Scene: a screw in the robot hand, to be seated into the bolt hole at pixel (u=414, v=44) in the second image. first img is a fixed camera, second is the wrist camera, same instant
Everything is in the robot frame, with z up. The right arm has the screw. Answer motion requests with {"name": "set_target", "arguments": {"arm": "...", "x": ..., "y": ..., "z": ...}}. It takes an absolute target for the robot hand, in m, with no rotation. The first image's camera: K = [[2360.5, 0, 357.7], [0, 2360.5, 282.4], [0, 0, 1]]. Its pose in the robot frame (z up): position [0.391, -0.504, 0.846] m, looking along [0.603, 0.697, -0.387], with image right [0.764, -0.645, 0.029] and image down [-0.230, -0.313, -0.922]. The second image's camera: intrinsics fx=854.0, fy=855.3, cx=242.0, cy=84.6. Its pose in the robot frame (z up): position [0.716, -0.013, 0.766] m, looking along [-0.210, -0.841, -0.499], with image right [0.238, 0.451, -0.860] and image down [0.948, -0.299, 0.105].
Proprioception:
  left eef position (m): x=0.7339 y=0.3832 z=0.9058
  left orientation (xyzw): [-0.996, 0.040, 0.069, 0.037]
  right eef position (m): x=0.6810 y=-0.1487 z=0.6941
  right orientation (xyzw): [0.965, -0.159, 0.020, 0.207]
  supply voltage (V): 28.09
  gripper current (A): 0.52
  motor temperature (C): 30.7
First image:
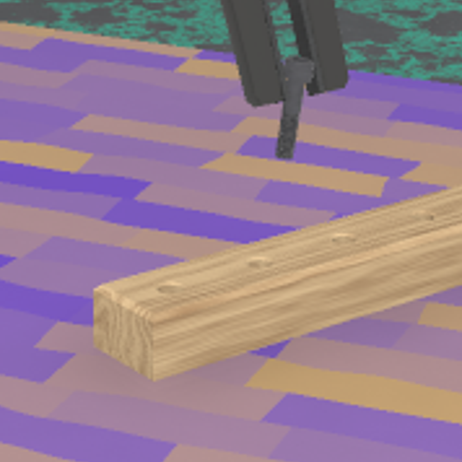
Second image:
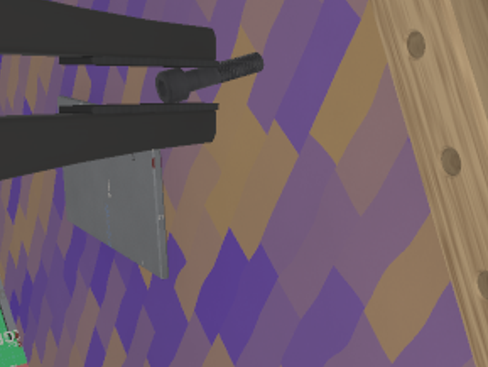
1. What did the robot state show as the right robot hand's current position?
x=0.6810 y=-0.1487 z=0.6941

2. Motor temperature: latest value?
30.7 C
